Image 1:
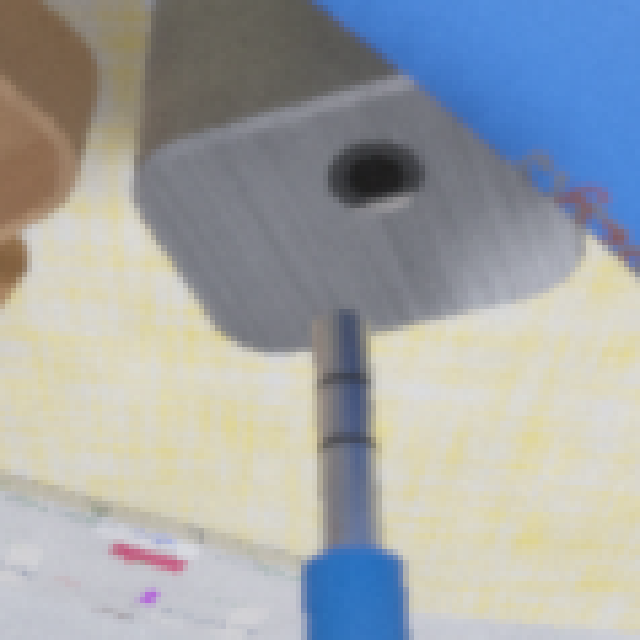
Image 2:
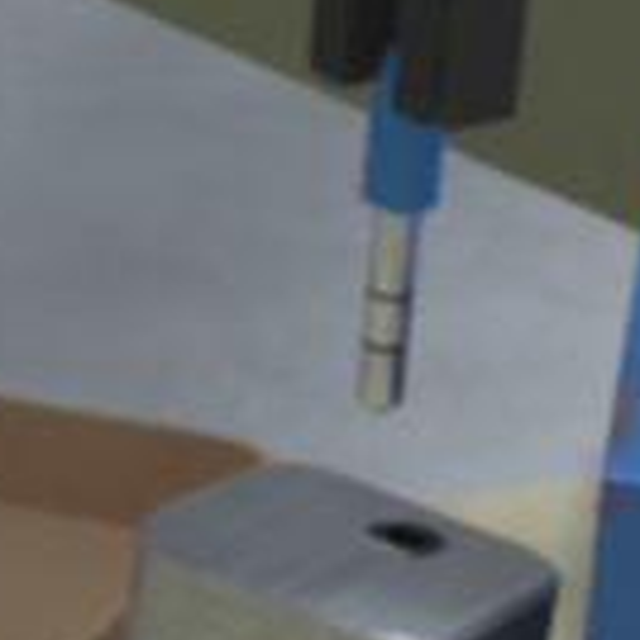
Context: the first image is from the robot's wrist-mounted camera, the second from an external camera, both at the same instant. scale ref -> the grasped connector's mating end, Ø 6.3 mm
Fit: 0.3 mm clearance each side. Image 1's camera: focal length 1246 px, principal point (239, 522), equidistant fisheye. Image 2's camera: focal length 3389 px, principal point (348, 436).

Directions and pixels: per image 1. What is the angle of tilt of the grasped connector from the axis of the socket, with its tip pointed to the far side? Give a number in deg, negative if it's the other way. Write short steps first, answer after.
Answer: If it were straight, the grasped connector would be seen about 49° from end-on
It's seen about 54° from end-on
Its back end leans 54 - 49 = 5° to the far side, so its tip points to the near side
=> -5
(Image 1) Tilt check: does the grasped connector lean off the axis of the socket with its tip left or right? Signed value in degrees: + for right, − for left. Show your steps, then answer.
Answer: Tip at (340, 320)
30 mm back along its center line: (353, 568)
If it were straight, that would be at (350, 556)
The difference has a component of 2.3 px right
At about 10.31 px/mm, that's 2.3 / 10.31 = 0.2 mm
Its back end leans asin(0.2 / 30) = 0° that way
=> 0
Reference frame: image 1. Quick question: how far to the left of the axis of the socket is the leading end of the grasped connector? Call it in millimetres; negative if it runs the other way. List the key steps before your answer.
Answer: Tip at (340, 320), socket at (375, 177)
Gap along the axis ≈ 18.6 mm
Pushed straight in, it lands at (334, 204)
Its miss has a component of 43.3 px left
Scale that way ≈ 8.49 px/mm
Offset = 43.3 / 8.49 = 5.1 mm
=> +5.1
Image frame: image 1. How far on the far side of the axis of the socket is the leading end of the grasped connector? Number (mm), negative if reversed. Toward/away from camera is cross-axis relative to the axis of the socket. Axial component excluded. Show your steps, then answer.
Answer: Image 1: tip at (340, 320), socket at (375, 177)
Image 2: tip at (379, 404), socket at (406, 538)
Let g be the gap along the axis, d the offset away from image 1's camera, and s the offset to the right in image 1
s ≈ -5.1 mm
In image 1 it looks 15.5 mm out along the axis: 0.68 g + 0.74 d + 0.02 s = 15.5
In image 2 it looks 17.3 mm out along the axis: 0.92 g - 0.29 d - 0.28 s = 17.3
Solving: g = 18.5 mm, d = 4.1 mm
=> +4.1
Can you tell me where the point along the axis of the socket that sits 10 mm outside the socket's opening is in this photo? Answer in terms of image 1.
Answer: (380, 236)
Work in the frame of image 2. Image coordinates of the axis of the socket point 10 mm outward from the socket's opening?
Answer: (417, 471)
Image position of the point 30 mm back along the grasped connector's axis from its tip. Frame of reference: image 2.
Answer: (399, 198)
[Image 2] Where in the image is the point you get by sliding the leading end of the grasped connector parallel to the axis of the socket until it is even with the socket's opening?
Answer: (359, 528)
